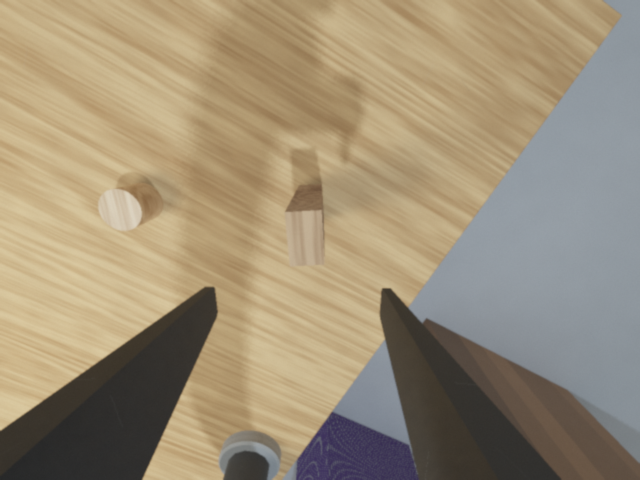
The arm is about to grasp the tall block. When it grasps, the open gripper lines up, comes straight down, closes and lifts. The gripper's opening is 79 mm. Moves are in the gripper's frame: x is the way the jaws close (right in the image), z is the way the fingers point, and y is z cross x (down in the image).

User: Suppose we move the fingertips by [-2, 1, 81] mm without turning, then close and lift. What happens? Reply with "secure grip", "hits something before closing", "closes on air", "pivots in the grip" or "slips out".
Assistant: secure grip

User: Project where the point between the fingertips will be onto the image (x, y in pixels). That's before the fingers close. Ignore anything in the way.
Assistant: [304, 245]

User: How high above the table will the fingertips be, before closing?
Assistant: 120 mm
